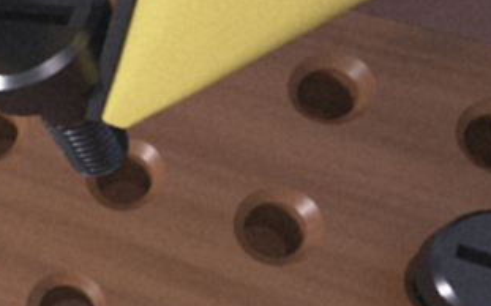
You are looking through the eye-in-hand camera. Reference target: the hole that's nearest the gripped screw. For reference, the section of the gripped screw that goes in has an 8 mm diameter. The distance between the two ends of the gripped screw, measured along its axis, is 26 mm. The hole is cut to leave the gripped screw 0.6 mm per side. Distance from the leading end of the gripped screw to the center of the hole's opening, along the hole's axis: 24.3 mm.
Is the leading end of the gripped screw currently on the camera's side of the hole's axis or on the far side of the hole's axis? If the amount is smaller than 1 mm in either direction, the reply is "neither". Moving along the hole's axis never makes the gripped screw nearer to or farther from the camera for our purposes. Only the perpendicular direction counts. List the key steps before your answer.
Tip at [99, 150], hole at [124, 173]
Gap along the axis ≈ 24.3 mm
Pushed straight in, it lands at [103, 213]
Its miss has a component of 38.6 px towards the camera
Scale that way ≈ 5.78 px/mm
Offset = 38.6 / 5.78 = 6.7 mm
Final answer: Camera's side
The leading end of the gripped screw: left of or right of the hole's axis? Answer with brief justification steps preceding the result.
Tip at [99, 150], hole at [124, 173]
Gap along the axis ≈ 24.3 mm
Pushed straight in, it lands at [103, 213]
Its miss has a component of 21.6 px left
Scale that way ≈ 6.28 px/mm
Offset = 21.6 / 6.28 = 3.4 mm
Final answer: Left
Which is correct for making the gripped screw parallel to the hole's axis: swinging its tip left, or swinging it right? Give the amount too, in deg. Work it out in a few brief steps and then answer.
Tip at [99, 150]
20 mm back along its center line: [44, 52]
If it were straight, that would be at [95, 63]
The difference has a component of 51.8 px left
At about 10.36 px/mm, that's 51.8 / 10.36 = 5.0 mm
Its top leans asin(5.0 / 20) = 14° that way, so its tip points right
Final answer: 14° left
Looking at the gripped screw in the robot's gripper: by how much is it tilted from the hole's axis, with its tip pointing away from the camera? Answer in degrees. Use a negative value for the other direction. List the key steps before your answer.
Tip at [99, 150]
20 mm back along its center line: [44, 52]
If it were straight, that would be at [95, 63]
The difference has a component of 18.0 px away from the camera
At about 9.12 px/mm, that's 18.0 / 9.12 = 2.0 mm
Its top leans asin(2.0 / 20) = 6° that way, so its tip points towards the camera
Final answer: -6
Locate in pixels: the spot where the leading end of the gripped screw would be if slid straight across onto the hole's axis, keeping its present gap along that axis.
[127, 100]
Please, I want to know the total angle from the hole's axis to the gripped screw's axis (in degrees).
16
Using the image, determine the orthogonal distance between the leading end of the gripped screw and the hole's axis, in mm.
7.5
